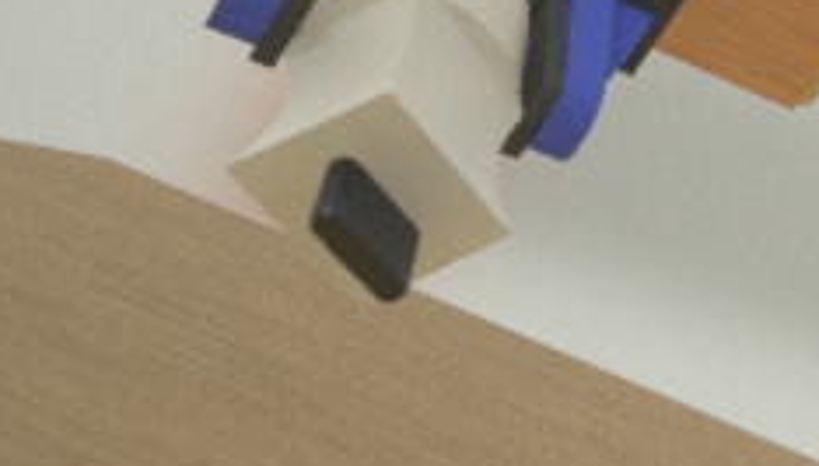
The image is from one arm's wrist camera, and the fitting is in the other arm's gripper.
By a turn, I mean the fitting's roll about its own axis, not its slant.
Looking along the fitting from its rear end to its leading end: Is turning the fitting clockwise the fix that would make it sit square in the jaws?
Yes
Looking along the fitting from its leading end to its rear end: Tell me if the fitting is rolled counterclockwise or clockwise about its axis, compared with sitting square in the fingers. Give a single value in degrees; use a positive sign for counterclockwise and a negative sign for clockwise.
-31.6
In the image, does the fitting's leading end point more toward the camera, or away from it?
Toward
